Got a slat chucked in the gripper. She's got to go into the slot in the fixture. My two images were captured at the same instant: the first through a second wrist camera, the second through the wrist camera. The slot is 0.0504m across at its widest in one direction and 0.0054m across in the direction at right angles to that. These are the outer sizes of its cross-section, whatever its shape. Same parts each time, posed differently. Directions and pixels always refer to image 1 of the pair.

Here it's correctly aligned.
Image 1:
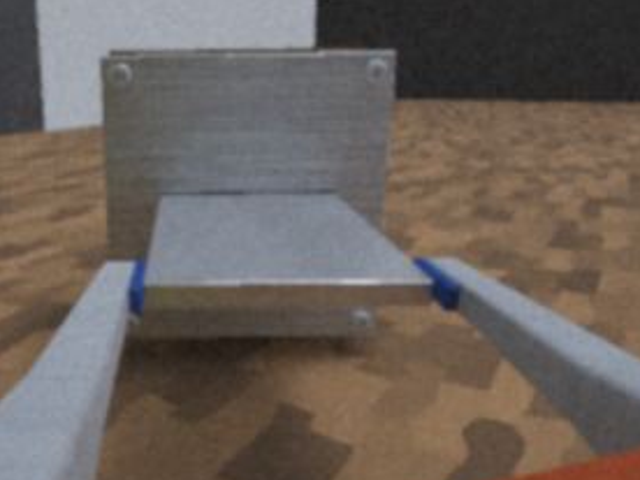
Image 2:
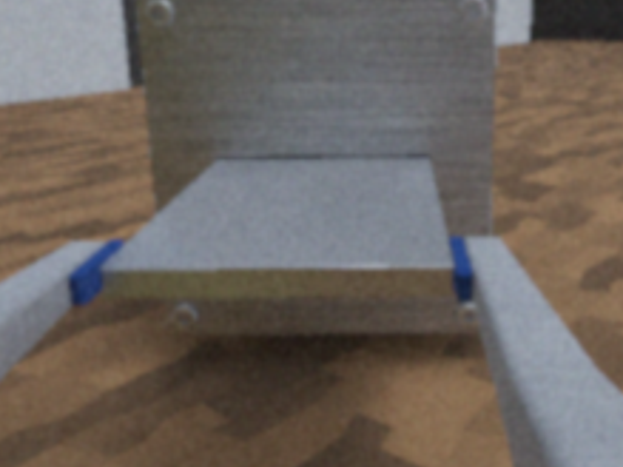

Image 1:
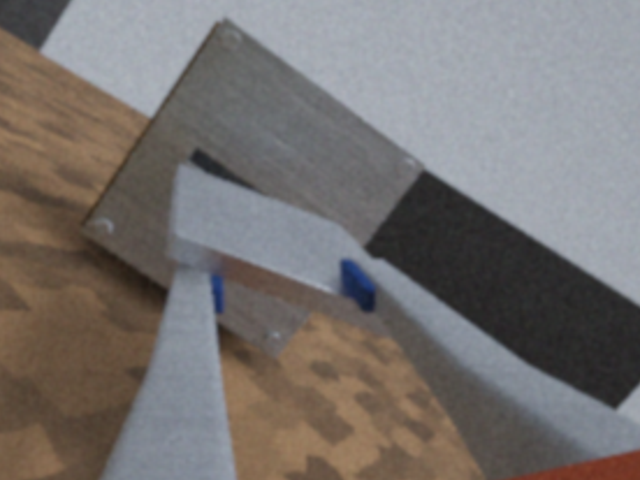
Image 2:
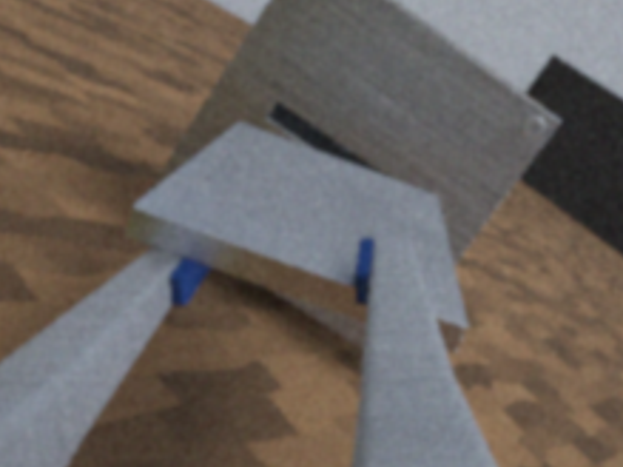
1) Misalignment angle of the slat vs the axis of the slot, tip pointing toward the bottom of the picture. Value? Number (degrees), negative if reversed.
-2
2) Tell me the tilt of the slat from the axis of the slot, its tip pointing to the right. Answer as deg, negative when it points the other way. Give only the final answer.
0
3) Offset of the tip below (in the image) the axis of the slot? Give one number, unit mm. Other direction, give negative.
-2.9
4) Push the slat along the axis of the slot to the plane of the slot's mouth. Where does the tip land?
[248, 188]
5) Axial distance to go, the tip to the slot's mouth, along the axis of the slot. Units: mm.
Unclear at this size: about 20 to 43 mm. A closer look would settle it.

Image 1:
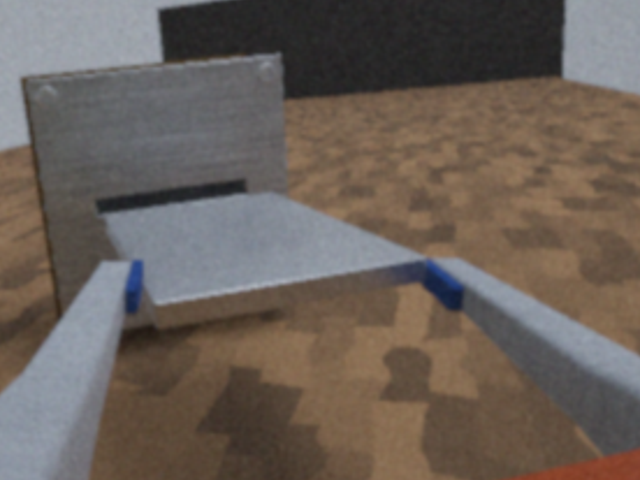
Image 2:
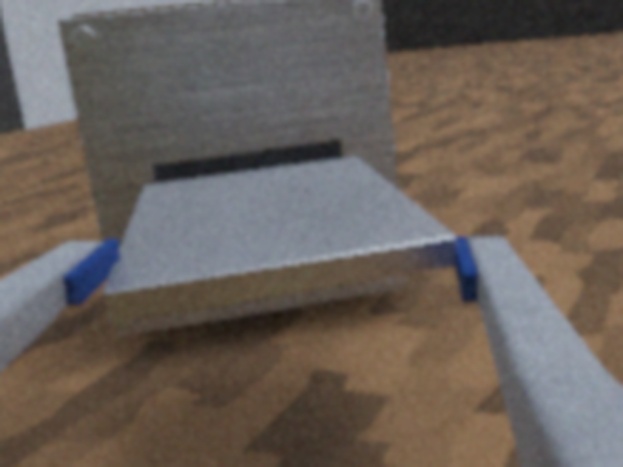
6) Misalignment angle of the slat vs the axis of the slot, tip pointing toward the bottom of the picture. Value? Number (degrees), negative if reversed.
0
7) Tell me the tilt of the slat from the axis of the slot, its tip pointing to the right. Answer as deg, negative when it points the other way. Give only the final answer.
0
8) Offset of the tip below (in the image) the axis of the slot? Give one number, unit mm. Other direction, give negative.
0.2
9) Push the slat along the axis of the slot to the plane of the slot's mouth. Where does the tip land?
[172, 197]
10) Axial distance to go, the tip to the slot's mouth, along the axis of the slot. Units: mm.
Unclear at this size: about 20 to 42 mm. A closer look would settle it.

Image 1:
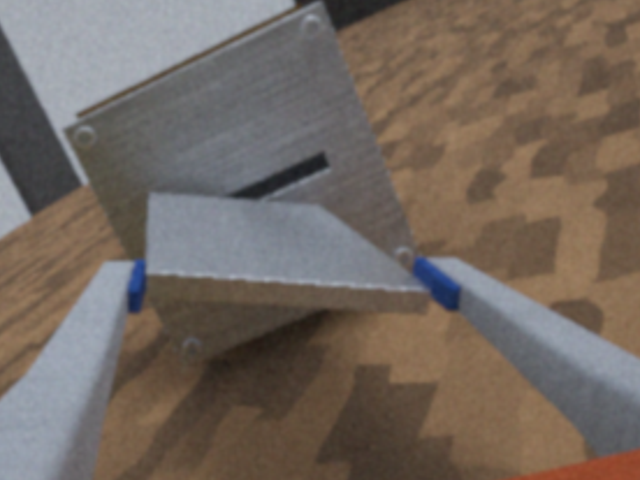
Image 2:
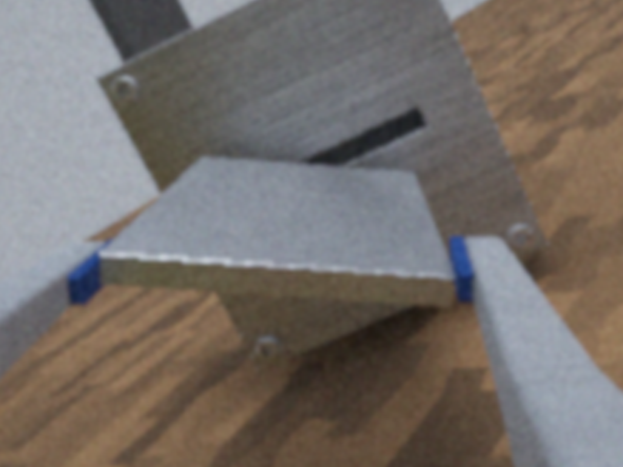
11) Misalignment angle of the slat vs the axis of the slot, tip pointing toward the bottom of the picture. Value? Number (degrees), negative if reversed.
1
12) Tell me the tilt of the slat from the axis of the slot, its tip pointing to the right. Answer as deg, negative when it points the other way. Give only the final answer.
-3
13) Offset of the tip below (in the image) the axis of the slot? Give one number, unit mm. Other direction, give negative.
2.2
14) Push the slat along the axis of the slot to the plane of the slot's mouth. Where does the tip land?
[233, 203]
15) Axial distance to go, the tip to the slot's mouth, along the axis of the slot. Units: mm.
Unclear at this size: about 0 to 19 mm. A closer look would settle it.

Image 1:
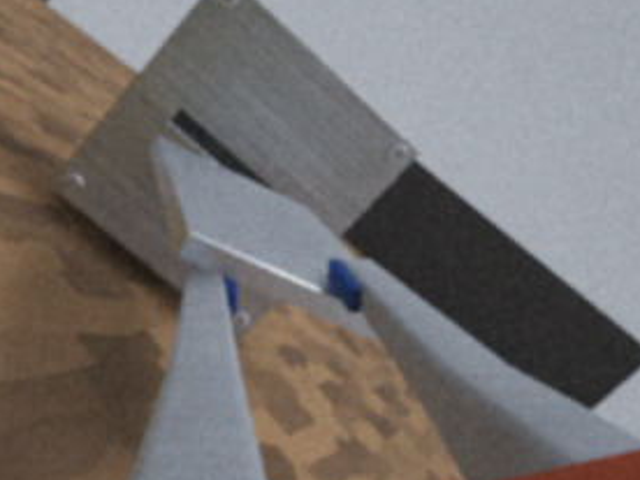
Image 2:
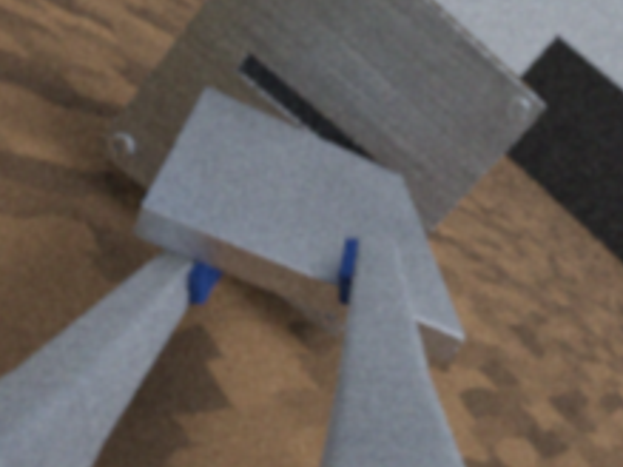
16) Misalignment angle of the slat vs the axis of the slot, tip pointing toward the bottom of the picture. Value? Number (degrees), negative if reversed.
-5
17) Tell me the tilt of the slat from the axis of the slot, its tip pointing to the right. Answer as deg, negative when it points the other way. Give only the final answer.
-6
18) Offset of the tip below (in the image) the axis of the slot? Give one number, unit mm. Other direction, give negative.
0.7
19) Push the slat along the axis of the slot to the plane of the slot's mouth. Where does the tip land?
[227, 170]
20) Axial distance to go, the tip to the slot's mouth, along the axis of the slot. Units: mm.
Unclear at this size: about 11 to 33 mm. A closer look would settle it.

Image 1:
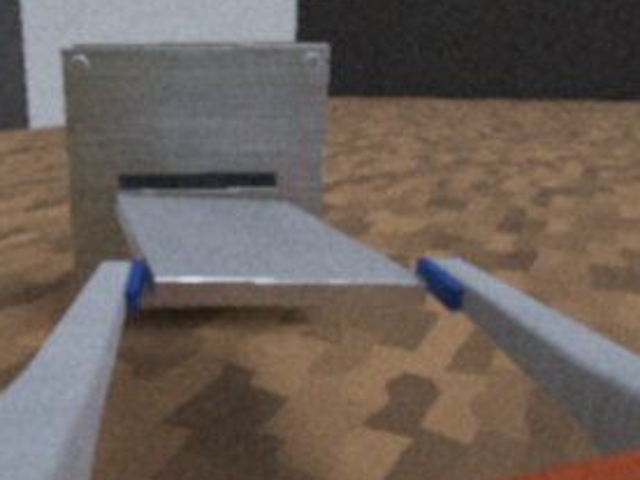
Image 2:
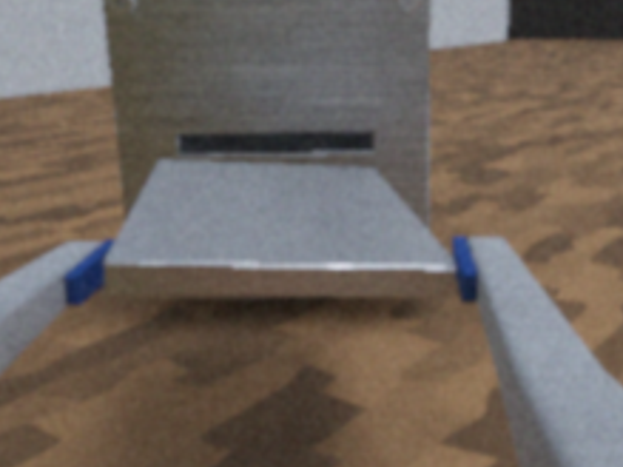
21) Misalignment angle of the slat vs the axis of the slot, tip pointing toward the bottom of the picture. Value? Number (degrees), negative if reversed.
1
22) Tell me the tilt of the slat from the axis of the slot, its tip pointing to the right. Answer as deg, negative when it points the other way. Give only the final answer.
-9
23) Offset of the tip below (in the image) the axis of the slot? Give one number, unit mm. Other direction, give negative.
3.5
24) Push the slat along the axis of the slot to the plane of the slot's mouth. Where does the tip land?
[199, 192]
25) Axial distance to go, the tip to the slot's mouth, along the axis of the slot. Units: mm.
Unclear at this size: about 14 to 36 mm. A closer look would settle it.
